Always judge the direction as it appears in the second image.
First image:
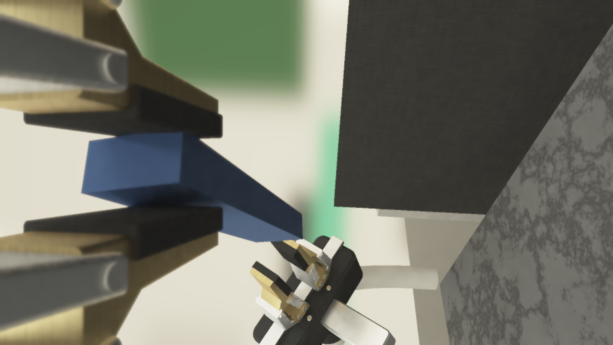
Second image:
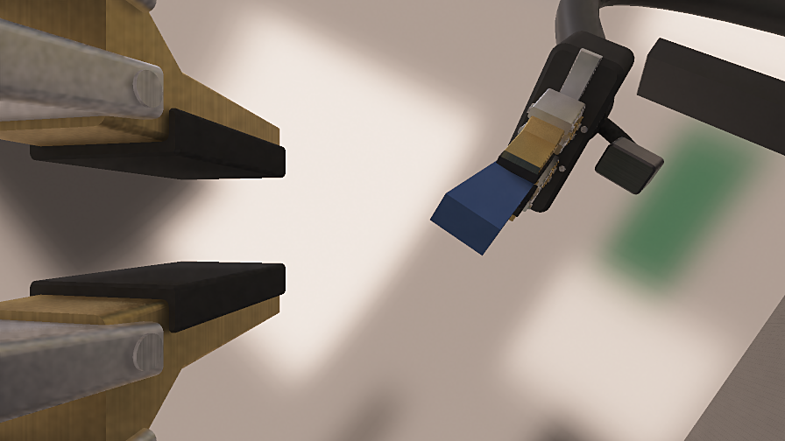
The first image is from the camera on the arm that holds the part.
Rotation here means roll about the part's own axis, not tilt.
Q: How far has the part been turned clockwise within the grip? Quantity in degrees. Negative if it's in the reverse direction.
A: 6.3

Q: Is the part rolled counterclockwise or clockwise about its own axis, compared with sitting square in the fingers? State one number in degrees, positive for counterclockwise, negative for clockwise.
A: -6.3
